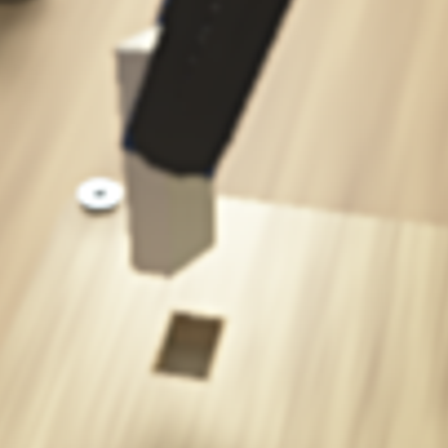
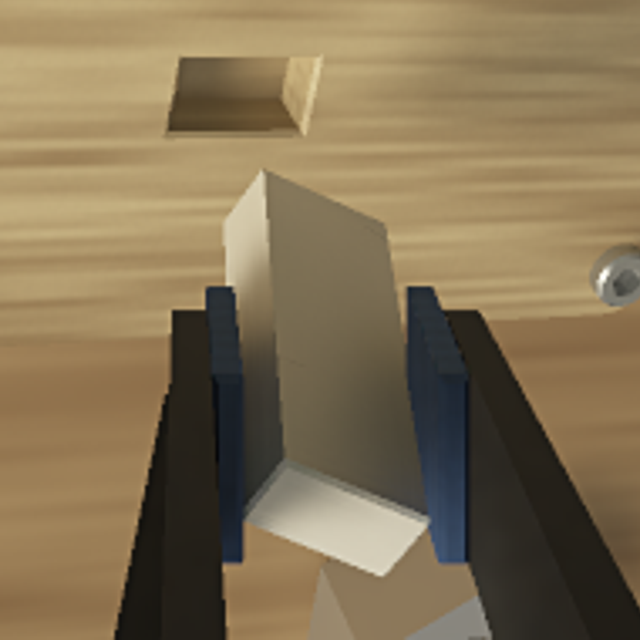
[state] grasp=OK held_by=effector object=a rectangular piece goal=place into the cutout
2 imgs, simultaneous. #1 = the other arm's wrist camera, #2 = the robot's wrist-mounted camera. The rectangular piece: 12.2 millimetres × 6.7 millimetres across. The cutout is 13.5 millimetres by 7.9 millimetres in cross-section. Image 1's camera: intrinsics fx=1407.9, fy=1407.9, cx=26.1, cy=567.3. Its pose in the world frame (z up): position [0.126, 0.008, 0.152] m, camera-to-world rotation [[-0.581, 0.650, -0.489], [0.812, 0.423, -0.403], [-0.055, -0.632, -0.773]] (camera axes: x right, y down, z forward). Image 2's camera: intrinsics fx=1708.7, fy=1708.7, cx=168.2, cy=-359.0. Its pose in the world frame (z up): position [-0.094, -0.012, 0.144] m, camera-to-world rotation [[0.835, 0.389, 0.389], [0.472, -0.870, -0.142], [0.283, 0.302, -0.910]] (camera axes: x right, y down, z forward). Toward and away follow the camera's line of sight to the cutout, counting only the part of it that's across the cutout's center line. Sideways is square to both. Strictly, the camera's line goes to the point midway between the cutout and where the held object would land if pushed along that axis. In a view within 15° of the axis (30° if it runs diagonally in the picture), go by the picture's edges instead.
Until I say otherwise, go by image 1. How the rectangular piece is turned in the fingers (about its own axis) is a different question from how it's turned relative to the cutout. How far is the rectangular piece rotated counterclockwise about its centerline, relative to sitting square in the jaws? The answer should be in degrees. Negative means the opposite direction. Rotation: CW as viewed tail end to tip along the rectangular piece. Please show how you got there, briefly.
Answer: Across its tip, its midline runs from (154, 257) to (195, 264)
Square in the fingers, that would run from (150, 262) to (199, 259)
So it's rolled about 29° clockwise
=> -29
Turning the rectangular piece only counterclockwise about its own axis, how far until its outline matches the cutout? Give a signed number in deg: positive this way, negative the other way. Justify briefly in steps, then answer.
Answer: Across its tip, its midline runs from (154, 257) to (195, 264)
Matched to the cutout, that would run from (151, 260) to (198, 261)
So it's rolled about 18° clockwise
=> 18
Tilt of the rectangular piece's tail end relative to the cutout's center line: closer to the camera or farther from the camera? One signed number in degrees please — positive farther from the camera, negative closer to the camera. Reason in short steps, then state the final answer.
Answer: If it were straight, the rectangular piece would be seen about 51° from end-on
It's seen about 68° from end-on
Its tail end leans 68 - 51 = 17° farther from the camera, so its tip points closer to the camera
=> 17
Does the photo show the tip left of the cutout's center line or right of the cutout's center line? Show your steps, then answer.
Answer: Tip at (174, 260), cutout at (189, 344)
Gap along the axis ≈ 15.4 mm
Pushed straight in, it lands at (171, 345)
Its miss has a component of 17.9 px left
Scale that way ≈ 6.88 px/mm
Offset = 17.9 / 6.88 = 2.6 mm
=> Left
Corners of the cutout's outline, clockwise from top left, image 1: (173, 311), (225, 318), (207, 380), (152, 371)
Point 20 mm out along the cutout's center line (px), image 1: (194, 233)
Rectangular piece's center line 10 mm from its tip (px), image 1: (170, 190)
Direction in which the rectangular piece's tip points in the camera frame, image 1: [0.11, 0.83, 0.55]
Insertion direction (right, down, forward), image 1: [0.05, 0.63, 0.77]
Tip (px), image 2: (304, 220)
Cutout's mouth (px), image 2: (244, 96)
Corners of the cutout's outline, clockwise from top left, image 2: (183, 59), (318, 59), (302, 132), (169, 134)
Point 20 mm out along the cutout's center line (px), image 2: (321, 227)
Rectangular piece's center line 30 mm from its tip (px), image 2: (335, 522)
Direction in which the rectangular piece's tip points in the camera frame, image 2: [0.00, -0.40, 0.92]
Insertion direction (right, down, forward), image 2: [-0.28, -0.30, 0.91]
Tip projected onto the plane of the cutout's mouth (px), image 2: (246, 120)
